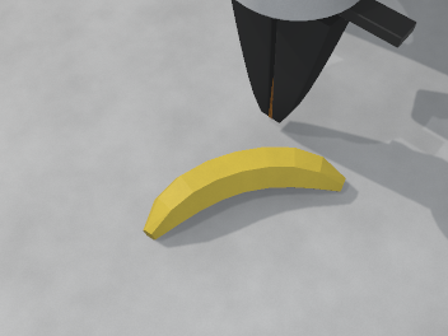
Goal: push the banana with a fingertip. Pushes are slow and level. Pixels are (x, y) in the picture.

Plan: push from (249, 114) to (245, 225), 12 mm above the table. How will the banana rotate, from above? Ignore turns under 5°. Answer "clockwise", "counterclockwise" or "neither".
clockwise
